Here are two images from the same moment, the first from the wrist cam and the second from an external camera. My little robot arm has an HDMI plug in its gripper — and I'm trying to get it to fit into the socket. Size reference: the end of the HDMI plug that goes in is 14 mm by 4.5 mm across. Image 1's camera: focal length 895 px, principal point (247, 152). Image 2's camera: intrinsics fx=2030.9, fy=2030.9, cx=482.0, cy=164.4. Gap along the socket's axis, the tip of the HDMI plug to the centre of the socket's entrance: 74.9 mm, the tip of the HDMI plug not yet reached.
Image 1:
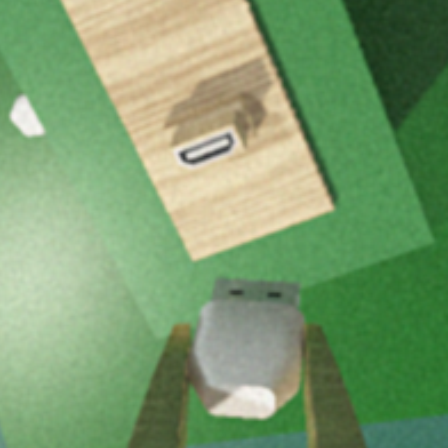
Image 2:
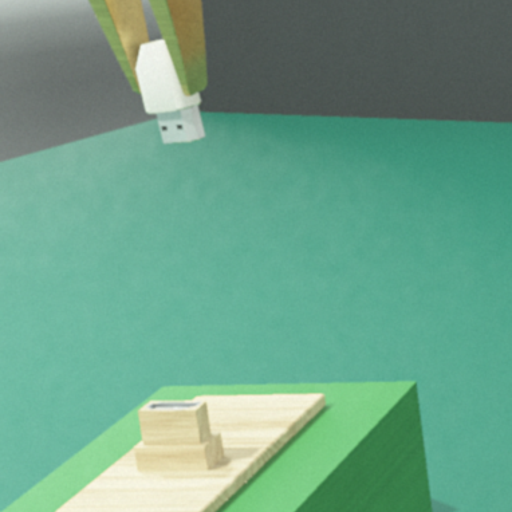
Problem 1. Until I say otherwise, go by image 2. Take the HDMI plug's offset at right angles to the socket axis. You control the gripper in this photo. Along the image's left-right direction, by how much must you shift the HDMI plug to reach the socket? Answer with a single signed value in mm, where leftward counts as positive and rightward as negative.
+13 mm

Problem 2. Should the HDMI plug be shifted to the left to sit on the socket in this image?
Yes

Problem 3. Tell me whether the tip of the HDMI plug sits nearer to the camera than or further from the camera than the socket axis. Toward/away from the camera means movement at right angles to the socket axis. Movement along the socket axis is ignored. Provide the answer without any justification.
Nearer

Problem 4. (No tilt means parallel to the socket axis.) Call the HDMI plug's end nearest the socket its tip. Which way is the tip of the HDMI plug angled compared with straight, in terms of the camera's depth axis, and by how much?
Toward the camera, 2°

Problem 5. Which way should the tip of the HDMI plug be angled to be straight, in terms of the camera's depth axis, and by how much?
Away from the camera, 2°

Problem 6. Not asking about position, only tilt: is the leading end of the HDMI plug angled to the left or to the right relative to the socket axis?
Right

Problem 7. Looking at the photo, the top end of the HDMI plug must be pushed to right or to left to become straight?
right

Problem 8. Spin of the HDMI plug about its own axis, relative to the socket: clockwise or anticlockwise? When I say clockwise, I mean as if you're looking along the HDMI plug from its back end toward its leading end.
Clockwise

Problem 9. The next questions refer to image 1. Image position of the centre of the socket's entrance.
(207, 150)

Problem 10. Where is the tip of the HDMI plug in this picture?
(257, 290)

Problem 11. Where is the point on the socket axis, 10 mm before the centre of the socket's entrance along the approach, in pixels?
(204, 166)

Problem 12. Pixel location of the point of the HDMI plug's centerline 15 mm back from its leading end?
(248, 346)

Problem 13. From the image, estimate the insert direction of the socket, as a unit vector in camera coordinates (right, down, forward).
[0.02, -0.39, 0.92]

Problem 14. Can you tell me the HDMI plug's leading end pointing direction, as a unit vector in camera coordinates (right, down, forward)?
[0.11, -0.42, 0.90]

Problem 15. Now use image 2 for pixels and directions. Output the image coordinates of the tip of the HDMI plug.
(181, 140)

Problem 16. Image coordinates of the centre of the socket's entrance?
(172, 405)

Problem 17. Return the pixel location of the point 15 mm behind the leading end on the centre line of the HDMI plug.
(168, 87)

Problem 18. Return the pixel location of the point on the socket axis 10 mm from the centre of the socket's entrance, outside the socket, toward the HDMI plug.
(167, 371)

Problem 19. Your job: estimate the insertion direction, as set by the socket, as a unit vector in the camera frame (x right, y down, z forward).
[0.11, 0.97, 0.20]

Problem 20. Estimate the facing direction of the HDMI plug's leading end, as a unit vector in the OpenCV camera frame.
[0.21, 0.96, 0.17]

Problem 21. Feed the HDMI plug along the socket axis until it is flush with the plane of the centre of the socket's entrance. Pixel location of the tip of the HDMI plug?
(219, 404)

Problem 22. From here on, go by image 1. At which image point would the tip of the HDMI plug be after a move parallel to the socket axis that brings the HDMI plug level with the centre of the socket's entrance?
(260, 128)

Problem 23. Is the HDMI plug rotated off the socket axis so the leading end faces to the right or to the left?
Right

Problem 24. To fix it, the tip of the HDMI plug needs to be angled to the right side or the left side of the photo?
It needs to be angled to the left side.

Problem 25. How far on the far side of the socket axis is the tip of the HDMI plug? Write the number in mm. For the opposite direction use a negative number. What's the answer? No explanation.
-7
